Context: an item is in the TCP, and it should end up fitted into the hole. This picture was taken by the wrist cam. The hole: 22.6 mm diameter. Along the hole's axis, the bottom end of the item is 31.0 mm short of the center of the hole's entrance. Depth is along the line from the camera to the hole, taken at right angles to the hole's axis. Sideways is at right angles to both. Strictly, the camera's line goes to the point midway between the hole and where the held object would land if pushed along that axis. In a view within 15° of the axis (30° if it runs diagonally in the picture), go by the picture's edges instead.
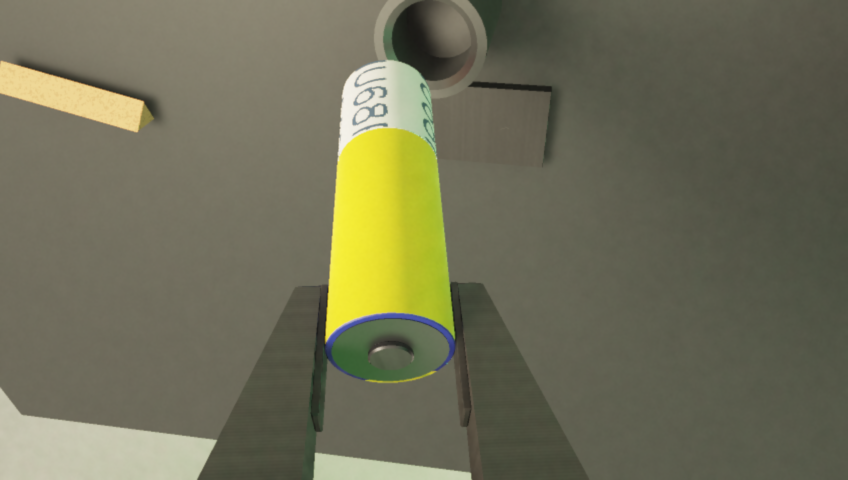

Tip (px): [386, 98]
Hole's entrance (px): [429, 44]
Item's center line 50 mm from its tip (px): [389, 257]
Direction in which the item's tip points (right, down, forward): [-0.05, -0.74, 0.67]
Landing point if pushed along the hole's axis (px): [414, 53]
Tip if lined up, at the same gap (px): [404, 88]
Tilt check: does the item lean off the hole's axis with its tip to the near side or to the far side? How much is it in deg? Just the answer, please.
Near side, 2°
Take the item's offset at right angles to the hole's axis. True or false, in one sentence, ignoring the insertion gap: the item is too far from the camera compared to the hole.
True, it is too far from the camera.
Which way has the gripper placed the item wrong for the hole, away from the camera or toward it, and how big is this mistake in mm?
Away from the camera, 4.7 mm.
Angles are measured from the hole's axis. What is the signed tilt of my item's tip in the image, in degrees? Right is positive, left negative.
-18°
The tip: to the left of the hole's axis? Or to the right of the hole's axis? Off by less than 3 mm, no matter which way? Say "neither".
neither
